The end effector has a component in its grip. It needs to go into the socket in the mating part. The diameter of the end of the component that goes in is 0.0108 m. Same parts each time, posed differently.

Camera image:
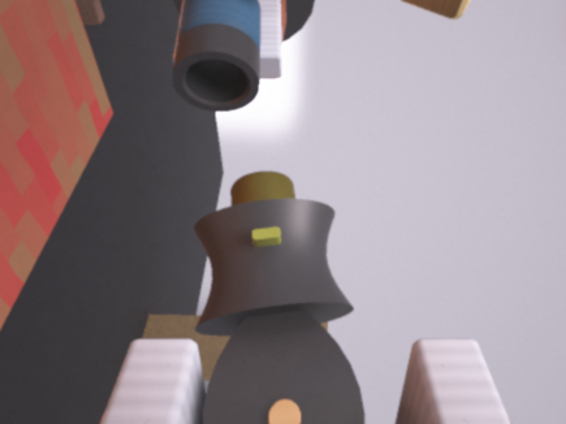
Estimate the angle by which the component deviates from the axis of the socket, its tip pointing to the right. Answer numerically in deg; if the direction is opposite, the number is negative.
-6
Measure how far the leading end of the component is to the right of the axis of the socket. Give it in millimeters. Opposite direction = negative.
+9
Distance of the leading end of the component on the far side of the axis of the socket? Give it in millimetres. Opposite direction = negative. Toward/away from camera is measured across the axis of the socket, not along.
-2
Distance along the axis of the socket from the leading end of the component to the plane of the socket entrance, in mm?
25 mm

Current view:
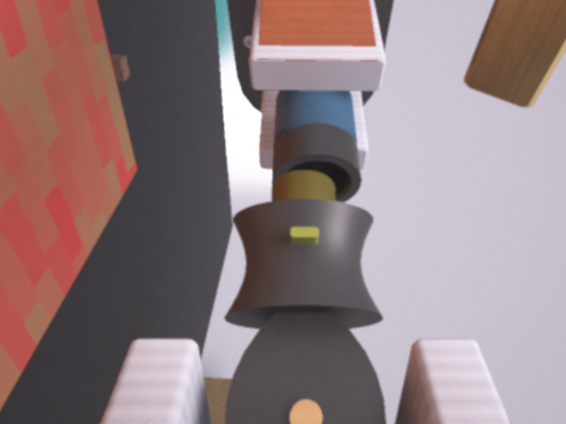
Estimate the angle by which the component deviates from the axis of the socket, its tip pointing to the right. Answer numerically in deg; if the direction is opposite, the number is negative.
0
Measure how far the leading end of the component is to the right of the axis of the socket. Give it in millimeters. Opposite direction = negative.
-2
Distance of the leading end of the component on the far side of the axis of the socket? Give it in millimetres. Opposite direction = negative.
-7
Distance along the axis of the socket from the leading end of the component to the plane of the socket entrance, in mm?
6 mm
